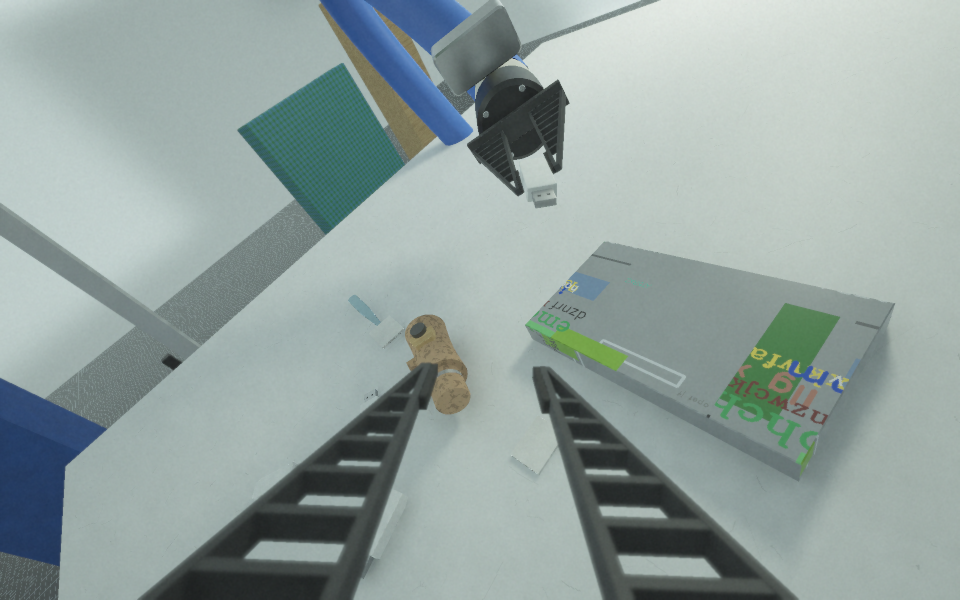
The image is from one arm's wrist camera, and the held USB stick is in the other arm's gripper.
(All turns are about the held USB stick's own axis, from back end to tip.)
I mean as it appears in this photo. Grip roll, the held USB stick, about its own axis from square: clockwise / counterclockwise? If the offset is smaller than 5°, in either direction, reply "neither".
clockwise
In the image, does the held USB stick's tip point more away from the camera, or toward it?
toward
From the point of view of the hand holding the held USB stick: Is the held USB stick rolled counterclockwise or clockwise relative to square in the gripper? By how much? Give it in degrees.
counterclockwise, 25°
